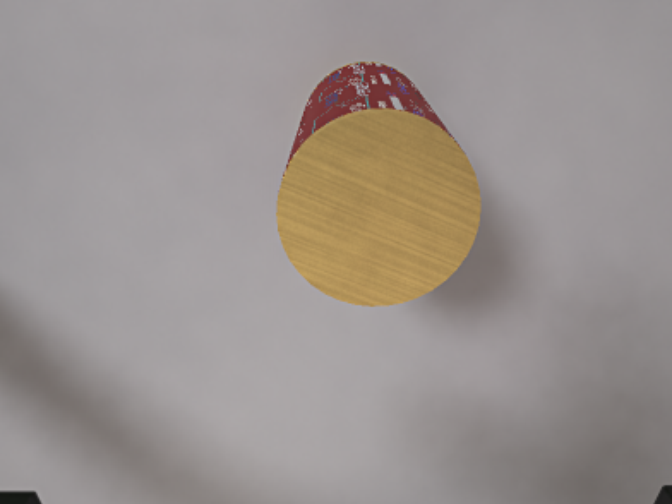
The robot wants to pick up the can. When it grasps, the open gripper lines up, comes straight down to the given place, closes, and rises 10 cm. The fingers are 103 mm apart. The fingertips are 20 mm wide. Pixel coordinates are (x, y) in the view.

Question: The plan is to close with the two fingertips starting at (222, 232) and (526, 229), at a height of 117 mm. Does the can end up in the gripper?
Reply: Yes.
